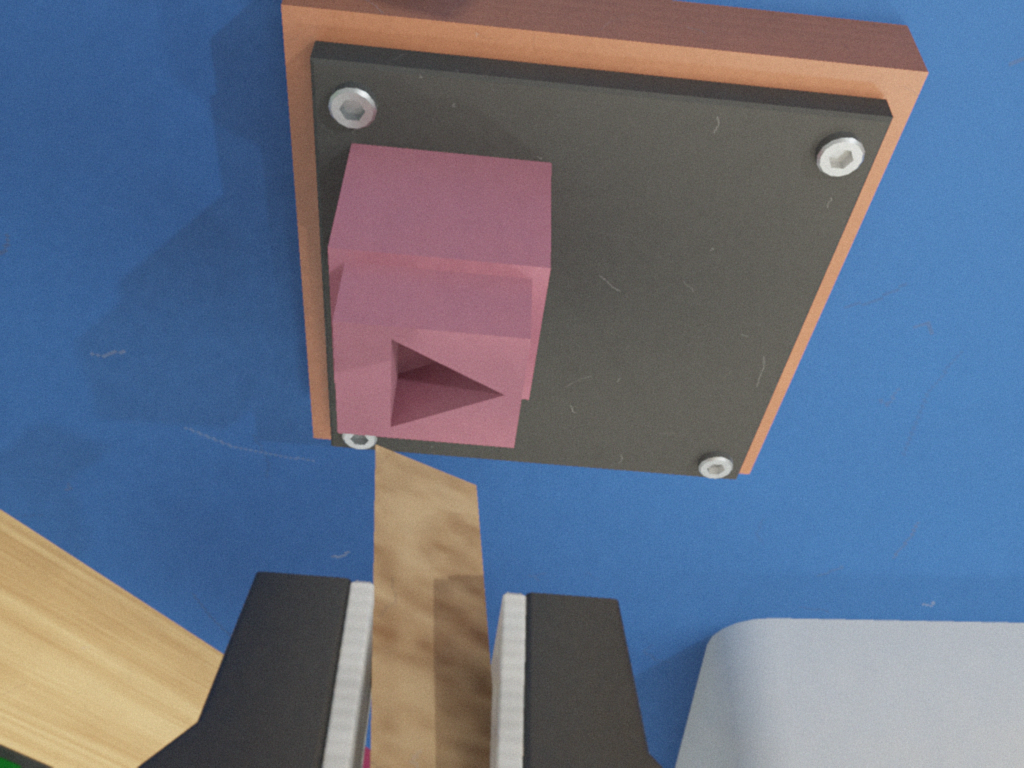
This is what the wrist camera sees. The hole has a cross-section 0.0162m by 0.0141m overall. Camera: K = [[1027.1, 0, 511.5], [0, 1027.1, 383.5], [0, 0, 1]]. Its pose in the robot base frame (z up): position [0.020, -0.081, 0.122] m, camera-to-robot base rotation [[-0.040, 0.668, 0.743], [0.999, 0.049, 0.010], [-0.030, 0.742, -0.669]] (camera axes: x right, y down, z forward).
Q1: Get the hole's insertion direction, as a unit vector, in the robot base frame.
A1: [0.00, 0.00, -1.00]
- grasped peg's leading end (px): (409, 485)
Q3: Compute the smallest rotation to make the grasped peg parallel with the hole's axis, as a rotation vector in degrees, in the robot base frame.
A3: [6, 5, 0]
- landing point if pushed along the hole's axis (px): (420, 387)
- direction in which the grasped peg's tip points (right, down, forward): [-0.09, -0.68, 0.73]
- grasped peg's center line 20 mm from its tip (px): (411, 637)
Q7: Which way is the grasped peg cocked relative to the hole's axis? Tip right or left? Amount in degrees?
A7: 5.8 degrees left
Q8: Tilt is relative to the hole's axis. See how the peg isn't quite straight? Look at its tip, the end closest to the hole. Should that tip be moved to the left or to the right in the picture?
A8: Right
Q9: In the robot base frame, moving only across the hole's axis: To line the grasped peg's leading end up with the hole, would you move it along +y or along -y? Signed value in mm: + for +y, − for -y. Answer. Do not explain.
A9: 1
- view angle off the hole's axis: 48.6 degrees
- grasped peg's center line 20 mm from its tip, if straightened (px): (389, 647)
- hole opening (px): (429, 388)
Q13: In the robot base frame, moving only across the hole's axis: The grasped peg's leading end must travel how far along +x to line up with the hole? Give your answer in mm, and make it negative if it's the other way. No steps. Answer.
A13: 0
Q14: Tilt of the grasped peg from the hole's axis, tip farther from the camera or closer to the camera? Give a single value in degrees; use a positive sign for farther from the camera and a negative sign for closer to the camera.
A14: 6.0
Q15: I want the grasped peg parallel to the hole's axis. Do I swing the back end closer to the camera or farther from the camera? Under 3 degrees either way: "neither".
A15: farther
